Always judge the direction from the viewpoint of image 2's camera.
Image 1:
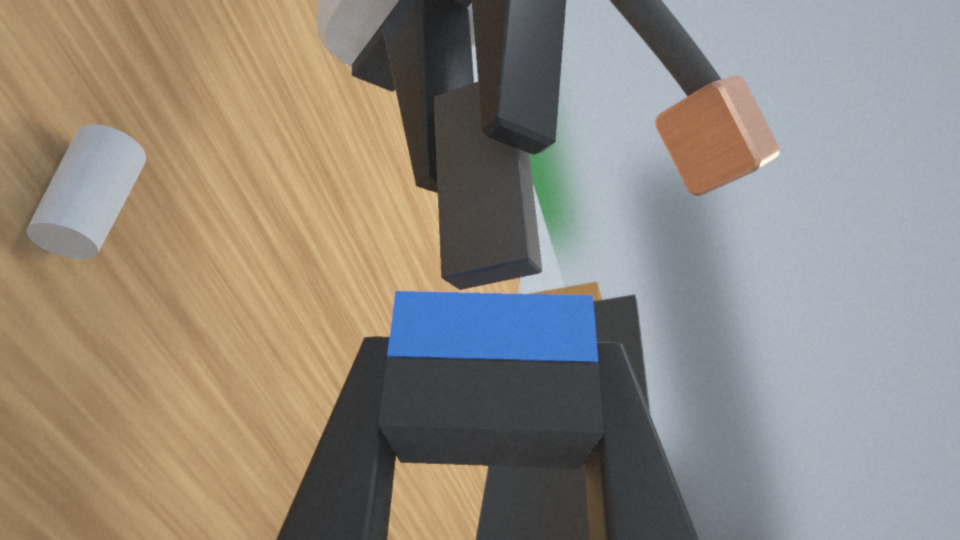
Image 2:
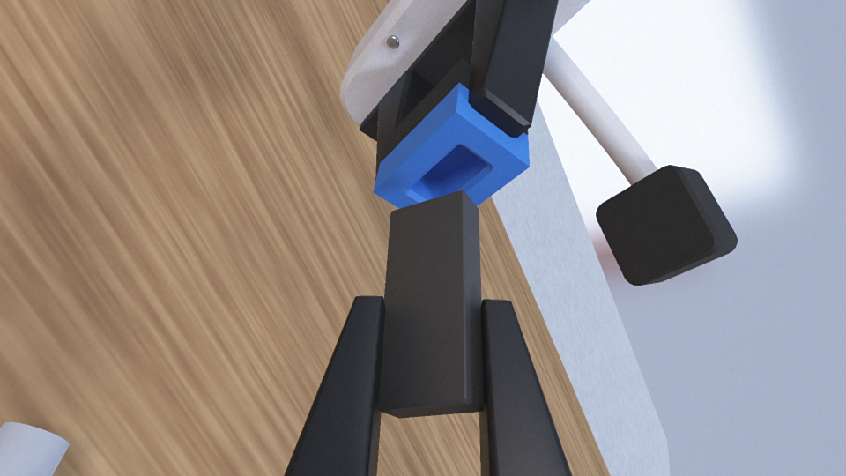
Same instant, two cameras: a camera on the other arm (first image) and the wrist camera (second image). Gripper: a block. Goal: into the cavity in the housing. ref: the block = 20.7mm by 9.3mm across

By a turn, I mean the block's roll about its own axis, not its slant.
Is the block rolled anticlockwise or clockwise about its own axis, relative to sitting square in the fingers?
Anticlockwise
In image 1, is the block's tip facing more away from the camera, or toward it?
Toward
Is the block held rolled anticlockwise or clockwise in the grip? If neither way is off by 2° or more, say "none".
Anticlockwise
